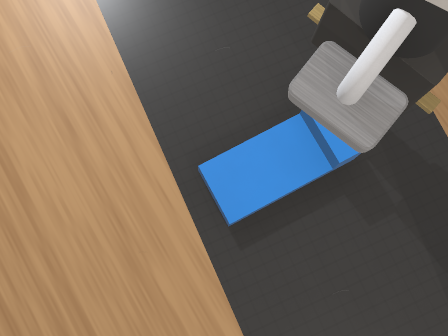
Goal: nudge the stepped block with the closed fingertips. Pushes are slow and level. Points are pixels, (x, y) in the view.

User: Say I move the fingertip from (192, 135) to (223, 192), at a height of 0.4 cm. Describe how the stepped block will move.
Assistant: It slides, and turns counterclockwise by about 30° (seen from above).
